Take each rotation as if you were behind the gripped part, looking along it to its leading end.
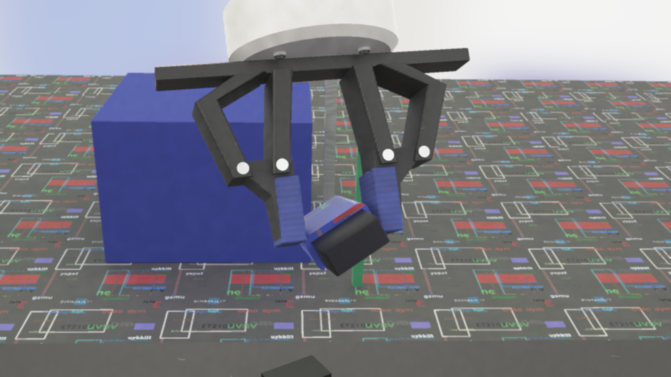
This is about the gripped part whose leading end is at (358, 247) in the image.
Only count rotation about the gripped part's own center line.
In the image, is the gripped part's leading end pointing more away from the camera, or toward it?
toward
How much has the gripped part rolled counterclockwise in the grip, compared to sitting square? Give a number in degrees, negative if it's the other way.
-26.2
